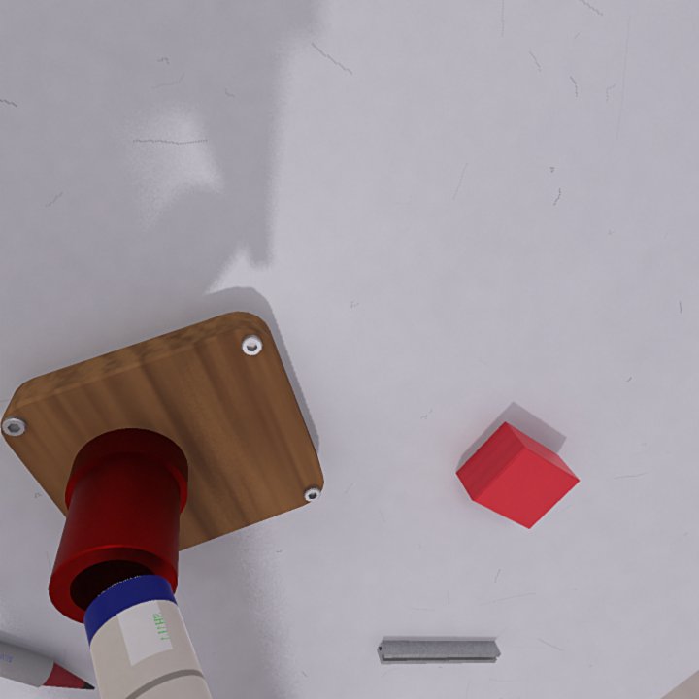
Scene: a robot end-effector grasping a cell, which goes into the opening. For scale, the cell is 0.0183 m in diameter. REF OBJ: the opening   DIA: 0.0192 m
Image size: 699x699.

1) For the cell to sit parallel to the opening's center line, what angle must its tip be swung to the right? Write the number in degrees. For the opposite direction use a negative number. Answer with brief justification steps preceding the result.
Tip at x=128, y=603
10 mm back along its center line: x=140, y=643
If it were straight, that would be at x=123, y=645
The difference has a component of 17.0 px to the right
At about 5.14 px/mm, that's 17.0 / 5.14 = 3.3 mm
Its rear end leans asin(3.3 / 10) = 19° that way, so its tip points to the left
Final answer: 19
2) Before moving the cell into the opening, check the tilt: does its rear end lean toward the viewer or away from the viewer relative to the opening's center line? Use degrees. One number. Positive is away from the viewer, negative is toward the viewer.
3
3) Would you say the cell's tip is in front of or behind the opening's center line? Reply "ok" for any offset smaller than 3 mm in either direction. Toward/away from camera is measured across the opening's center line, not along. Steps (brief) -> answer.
Tip at x=128, y=603, opening at x=114, y=588
Gap along the axis ≈ 7.3 mm
Pushed straight in, it lands at x=131, y=575
Its miss has a component of 12.9 px toward the viewer
Scale that way ≈ 2.98 px/mm
Offset = 12.9 / 2.98 = 4.3 mm
Final answer: In front
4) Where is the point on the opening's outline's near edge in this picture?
x=118, y=559
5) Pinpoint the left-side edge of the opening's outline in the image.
x=69, y=589
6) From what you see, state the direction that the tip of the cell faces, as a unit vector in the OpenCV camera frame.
[-0.52, -0.53, 0.67]
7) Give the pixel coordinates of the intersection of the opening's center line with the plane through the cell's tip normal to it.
x=110, y=616
